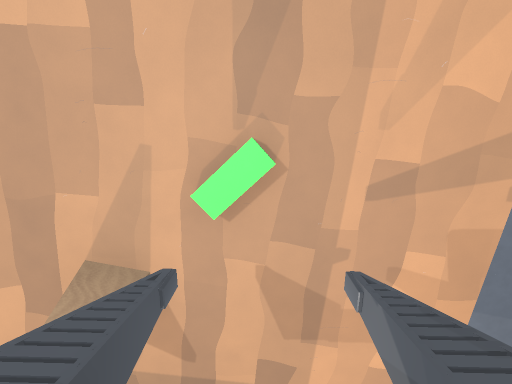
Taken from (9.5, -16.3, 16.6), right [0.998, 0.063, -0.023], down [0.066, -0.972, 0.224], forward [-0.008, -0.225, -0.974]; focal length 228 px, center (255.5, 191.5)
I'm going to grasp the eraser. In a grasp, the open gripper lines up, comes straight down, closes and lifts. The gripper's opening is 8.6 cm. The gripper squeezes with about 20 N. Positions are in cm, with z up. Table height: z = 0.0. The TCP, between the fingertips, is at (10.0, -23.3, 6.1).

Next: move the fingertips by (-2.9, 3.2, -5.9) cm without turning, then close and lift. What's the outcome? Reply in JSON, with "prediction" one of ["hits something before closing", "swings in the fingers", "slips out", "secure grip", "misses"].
{"prediction": "secure grip"}

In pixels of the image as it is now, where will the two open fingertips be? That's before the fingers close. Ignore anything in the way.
(166, 189) and (282, 190)

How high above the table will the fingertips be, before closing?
0.2 cm

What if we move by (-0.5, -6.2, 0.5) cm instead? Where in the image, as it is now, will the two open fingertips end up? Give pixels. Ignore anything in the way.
(167, 380) and (322, 383)
